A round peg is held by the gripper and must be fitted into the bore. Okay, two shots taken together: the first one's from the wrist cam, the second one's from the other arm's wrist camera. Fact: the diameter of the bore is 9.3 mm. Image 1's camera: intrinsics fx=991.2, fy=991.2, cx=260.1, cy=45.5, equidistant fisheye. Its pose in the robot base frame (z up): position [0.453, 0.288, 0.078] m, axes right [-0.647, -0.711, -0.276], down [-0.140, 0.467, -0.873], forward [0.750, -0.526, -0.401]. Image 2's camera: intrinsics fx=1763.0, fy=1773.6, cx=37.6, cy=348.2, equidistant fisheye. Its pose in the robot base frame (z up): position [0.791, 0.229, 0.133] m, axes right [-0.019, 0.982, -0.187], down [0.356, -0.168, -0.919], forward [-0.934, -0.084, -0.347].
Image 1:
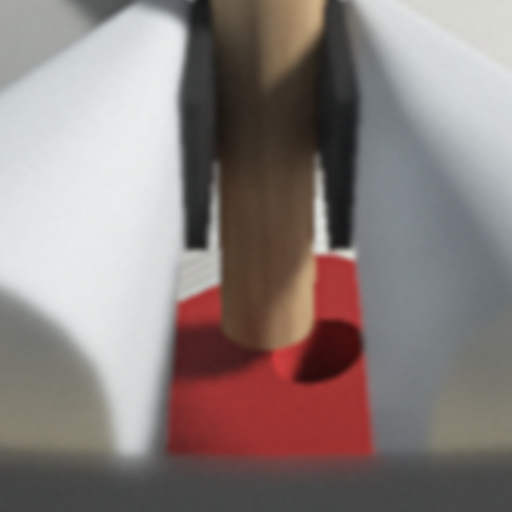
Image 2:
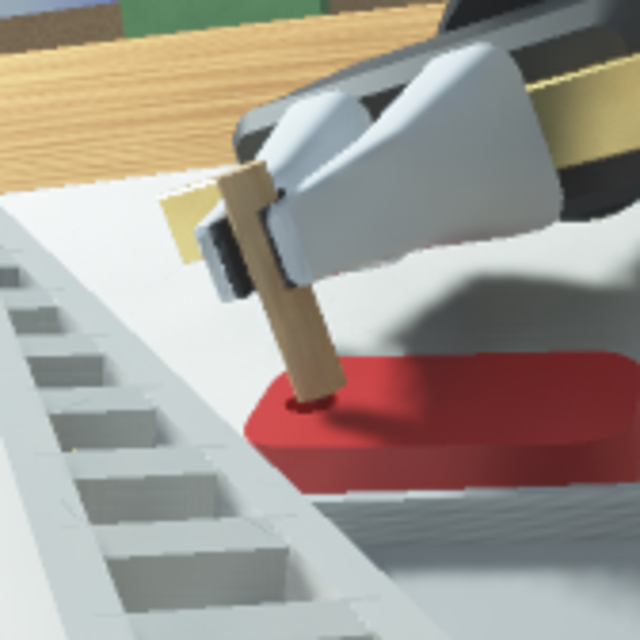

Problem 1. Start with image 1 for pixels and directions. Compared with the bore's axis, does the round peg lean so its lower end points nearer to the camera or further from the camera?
Further

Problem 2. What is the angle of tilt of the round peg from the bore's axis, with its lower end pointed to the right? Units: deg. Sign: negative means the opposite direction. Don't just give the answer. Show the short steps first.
Lower end at (266, 319)
30 mm back along its center line: (267, 42)
If it were straight, that would be at (168, 53)
The difference has a component of 96.7 px to the right
At about 12.01 px/mm, that's 96.7 / 12.01 = 8.1 mm
Its top leans asin(8.1 / 30) = 16° that way, so its lower end points to the left
Answer: -16

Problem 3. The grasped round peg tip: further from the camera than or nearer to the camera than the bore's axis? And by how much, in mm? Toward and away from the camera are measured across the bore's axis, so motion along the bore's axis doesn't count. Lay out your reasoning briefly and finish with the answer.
Image 1: lower end at (266, 319), bore at (319, 350)
Image 2: lower end at (322, 390), bore at (311, 401)
Let g be the gap along the axis, d the offset away from image 1's camera, and s the offset to the right in image 1
s ≈ -3.8 mm
In image 1 it looks 4.6 mm out along the axis: 0.75 g + 0.66 d + 0.02 s = 4.6
In image 2 it looks 1.6 mm out along the axis: 0.92 g - 0.36 d + 0.18 s = 1.6
Solving: g = 3.6 mm, d = 3.0 mm
Answer: Further, 3.0 mm

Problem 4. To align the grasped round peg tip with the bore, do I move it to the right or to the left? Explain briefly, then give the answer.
Lower end at (266, 319), bore at (319, 350)
Gap along the axis ≈ 3.6 mm
Pushed straight in, it lands at (276, 345)
Its miss has a component of 38.5 px to the left
Scale that way ≈ 10.09 px/mm
Offset = 38.5 / 10.09 = 3.8 mm
Answer: Right
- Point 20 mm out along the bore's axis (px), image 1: (262, 187)
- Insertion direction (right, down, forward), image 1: [0.28, 0.87, 0.40]
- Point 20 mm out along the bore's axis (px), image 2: (295, 291)
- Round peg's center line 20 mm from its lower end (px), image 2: (281, 279)
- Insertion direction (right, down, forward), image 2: [0.19, 0.92, 0.35]
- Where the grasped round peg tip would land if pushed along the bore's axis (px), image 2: (325, 410)

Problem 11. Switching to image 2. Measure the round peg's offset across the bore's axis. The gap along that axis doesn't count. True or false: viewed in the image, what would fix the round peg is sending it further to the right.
False
